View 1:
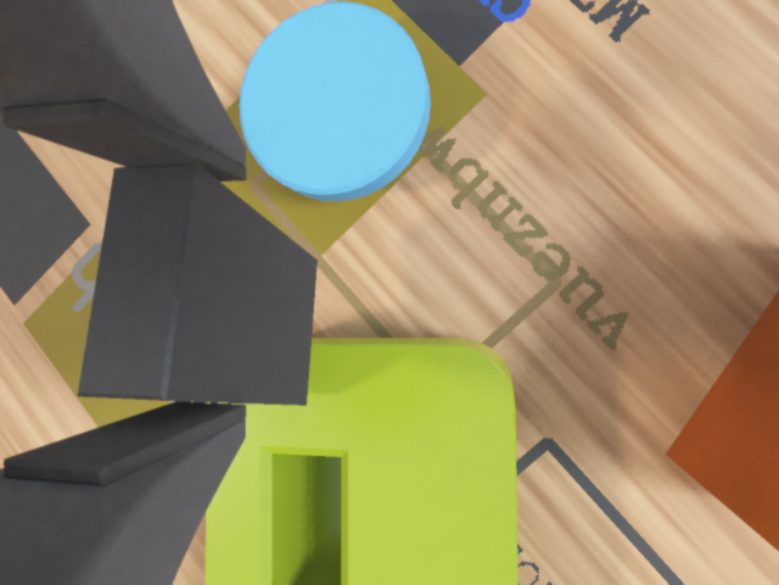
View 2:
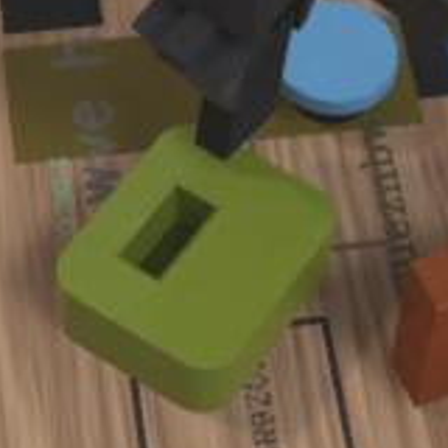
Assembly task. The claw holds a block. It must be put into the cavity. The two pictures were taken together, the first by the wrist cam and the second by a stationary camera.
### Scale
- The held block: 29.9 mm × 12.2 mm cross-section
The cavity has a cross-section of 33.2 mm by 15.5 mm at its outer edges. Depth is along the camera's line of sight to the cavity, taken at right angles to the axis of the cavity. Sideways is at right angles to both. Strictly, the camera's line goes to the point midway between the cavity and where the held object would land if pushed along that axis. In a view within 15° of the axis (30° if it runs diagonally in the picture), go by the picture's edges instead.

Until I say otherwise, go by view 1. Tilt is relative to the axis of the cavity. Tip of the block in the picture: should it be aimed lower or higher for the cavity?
higher
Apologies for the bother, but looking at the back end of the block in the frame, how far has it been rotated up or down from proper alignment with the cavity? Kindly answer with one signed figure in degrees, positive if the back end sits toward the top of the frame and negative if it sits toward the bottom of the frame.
+9°
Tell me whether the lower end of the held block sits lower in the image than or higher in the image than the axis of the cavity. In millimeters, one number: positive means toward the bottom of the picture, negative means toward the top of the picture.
-38.9
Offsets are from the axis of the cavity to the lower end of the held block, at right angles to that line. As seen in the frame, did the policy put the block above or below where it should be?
Above
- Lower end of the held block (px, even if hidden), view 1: [285, 330]
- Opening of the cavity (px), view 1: [302, 538]
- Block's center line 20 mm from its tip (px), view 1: [239, 314]
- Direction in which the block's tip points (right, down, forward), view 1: [0.21, 0.21, 0.95]
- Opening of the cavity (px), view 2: [167, 227]
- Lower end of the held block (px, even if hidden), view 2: [235, 128]
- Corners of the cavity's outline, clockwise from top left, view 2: [177, 180], [217, 203], [157, 276], [117, 252]
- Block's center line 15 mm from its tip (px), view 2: [241, 96]
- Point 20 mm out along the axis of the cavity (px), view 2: [168, 192]
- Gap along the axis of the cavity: 2.6 mm
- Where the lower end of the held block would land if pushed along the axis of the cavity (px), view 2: [234, 133]
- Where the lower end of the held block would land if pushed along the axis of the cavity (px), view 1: [290, 330]
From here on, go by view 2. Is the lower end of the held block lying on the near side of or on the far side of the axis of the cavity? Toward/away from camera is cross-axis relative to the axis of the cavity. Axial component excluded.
Far side
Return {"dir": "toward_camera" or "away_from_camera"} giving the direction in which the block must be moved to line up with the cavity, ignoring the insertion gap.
{"dir": "toward_camera"}
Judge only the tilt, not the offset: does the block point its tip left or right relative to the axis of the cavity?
Left
